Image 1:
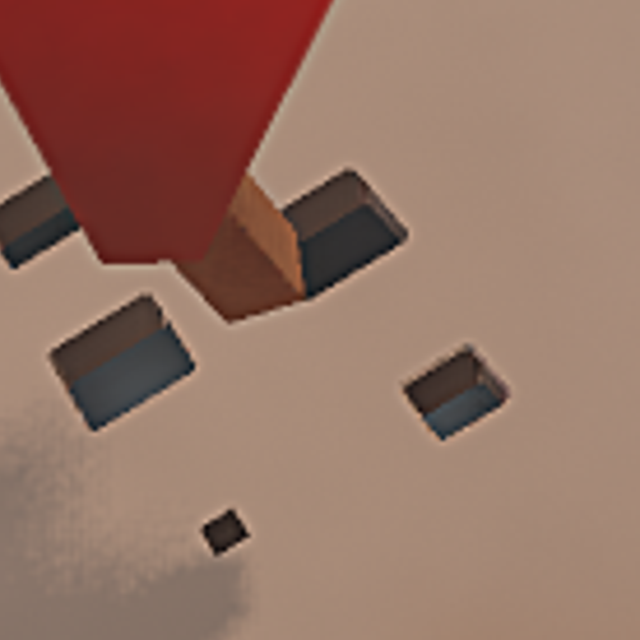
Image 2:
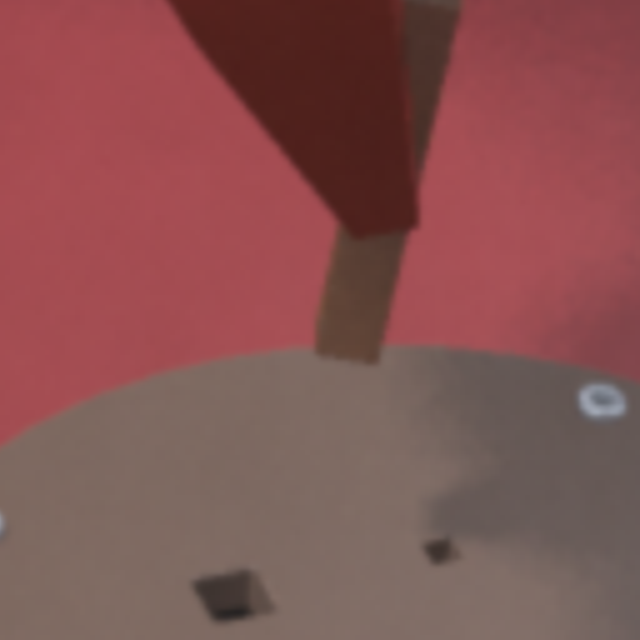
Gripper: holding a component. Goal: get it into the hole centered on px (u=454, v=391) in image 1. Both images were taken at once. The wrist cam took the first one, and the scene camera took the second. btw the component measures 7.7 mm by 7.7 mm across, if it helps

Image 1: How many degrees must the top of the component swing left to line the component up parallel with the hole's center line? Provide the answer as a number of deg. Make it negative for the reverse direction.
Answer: -8

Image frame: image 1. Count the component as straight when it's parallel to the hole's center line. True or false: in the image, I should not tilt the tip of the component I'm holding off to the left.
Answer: False

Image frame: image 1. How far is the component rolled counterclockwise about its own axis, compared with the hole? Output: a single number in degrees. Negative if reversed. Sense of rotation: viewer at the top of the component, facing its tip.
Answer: -24

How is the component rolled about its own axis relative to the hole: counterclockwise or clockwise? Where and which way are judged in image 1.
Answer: Clockwise

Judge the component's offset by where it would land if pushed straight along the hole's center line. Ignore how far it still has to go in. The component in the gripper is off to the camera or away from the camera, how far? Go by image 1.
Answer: To the camera, 5 mm.

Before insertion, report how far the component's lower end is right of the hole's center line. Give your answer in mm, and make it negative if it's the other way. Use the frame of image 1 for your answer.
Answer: -12

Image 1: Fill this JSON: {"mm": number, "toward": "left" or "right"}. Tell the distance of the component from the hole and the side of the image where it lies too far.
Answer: {"mm": 12, "toward": "left"}

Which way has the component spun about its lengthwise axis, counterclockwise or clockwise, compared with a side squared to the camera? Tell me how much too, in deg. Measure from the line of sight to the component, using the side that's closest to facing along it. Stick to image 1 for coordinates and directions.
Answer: Clockwise, 28 degrees

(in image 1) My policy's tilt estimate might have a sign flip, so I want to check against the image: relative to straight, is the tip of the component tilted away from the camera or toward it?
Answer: The tip is tilted away from the camera.

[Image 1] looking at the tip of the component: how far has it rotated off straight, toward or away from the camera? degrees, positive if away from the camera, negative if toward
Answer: +7°
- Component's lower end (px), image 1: (261, 278)
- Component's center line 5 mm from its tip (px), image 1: (240, 252)
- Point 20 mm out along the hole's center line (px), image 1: (404, 275)
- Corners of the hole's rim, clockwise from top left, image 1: (399, 386), (467, 344), (510, 396), (440, 439)
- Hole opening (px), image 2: (234, 593)
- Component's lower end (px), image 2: (345, 345)
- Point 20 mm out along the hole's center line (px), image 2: (247, 471)
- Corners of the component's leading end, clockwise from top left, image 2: (314, 324), (377, 335), (377, 367), (313, 356)
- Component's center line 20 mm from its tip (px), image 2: (378, 202)
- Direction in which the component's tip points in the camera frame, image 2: [-0.13, 0.85, 0.51]
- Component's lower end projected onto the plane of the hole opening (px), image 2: (319, 556)
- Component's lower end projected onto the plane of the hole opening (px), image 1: (364, 478)
